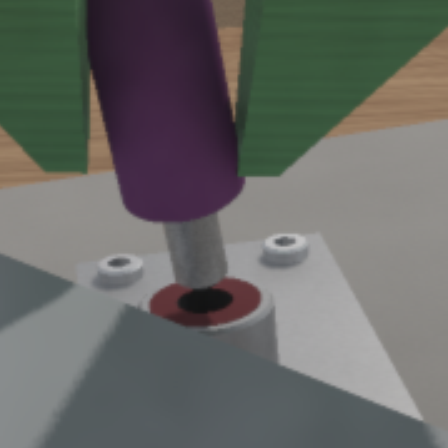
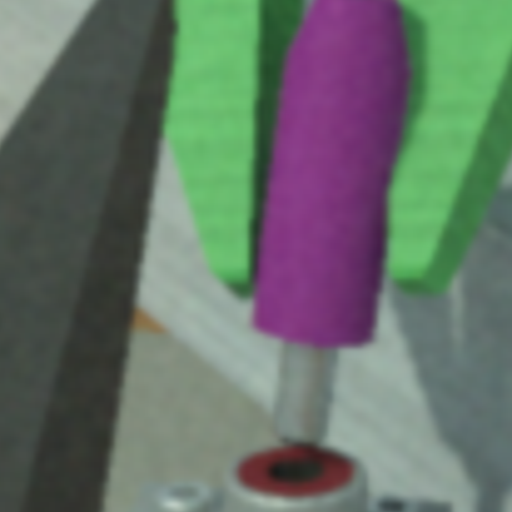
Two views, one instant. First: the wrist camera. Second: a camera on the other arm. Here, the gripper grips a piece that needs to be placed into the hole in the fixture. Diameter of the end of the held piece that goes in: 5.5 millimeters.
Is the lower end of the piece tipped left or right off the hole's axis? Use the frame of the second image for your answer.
Left

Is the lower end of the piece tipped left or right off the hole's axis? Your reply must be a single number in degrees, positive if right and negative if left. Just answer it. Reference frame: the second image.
-8

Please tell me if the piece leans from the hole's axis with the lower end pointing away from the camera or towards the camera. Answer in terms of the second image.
Towards

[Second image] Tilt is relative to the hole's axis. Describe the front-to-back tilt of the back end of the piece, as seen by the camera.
Leaning away from the camera

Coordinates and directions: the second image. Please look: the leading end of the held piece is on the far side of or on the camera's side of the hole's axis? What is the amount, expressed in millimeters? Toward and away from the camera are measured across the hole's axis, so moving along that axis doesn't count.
1 mm to the far side

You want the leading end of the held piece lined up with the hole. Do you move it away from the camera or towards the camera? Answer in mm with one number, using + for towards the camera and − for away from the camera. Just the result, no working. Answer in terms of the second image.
1
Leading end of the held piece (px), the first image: (202, 278)
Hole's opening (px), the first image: (205, 300)
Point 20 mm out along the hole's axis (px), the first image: (187, 114)
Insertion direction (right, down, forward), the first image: [0.10, 0.96, 0.27]
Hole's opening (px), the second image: (295, 471)
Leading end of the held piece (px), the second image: (297, 441)
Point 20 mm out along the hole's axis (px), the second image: (293, 279)
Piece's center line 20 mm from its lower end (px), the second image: (325, 240)
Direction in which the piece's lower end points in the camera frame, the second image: [-0.14, 0.98, 0.13]
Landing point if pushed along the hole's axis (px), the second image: (297, 468)
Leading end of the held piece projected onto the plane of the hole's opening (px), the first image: (205, 304)
